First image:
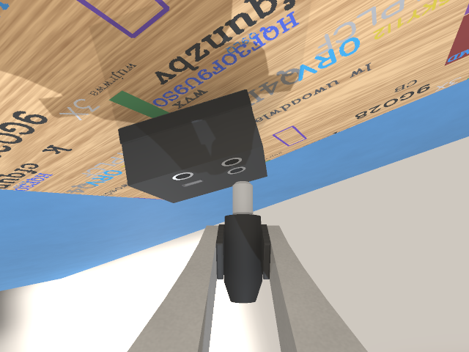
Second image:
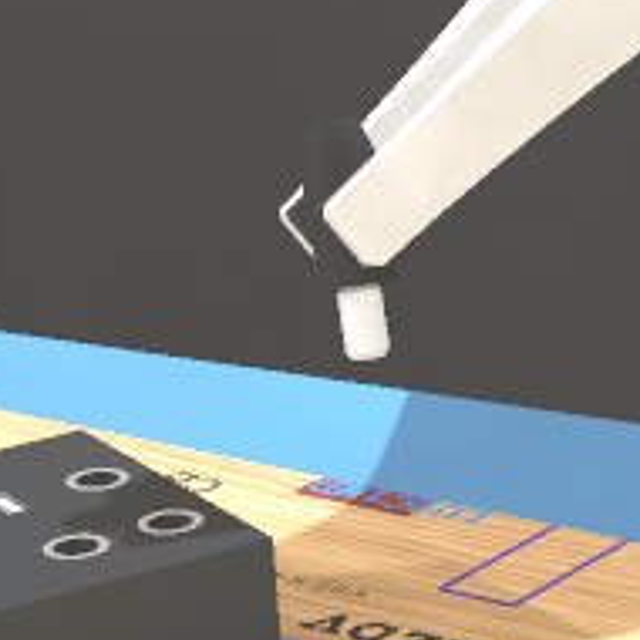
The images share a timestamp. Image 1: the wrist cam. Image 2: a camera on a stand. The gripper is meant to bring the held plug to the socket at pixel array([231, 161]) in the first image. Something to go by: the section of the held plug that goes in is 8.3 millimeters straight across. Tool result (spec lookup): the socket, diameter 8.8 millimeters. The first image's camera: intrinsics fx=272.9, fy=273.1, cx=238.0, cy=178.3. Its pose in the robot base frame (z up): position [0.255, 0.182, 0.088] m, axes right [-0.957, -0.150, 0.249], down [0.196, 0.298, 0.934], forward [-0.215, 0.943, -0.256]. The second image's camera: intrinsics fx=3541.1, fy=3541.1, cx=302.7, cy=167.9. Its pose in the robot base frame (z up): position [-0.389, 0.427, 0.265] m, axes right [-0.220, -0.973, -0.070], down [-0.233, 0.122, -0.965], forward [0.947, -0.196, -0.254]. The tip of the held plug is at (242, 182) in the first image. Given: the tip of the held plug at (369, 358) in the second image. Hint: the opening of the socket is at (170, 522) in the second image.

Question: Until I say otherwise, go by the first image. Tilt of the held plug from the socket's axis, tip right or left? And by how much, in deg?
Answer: Right, 14°
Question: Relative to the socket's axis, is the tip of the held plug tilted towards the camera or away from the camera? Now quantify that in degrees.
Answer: Away, 1°
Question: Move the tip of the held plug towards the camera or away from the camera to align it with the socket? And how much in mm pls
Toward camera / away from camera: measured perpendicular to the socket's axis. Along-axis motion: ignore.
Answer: Away, 42 mm
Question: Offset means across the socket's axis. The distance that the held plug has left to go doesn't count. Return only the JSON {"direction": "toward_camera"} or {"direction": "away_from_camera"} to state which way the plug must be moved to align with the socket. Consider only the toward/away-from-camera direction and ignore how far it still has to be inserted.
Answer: {"direction": "away_from_camera"}
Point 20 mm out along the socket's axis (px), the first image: (240, 194)
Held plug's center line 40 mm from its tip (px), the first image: (243, 286)
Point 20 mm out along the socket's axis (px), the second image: (161, 419)
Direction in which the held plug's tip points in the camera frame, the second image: [0.16, 0.99, 0.02]
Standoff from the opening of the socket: 24 mm
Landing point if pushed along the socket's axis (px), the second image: (377, 479)
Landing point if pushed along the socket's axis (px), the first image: (228, 131)
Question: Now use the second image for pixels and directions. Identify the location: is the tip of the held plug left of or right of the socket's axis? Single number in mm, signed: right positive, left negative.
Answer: 39
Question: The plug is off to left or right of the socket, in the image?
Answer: Right
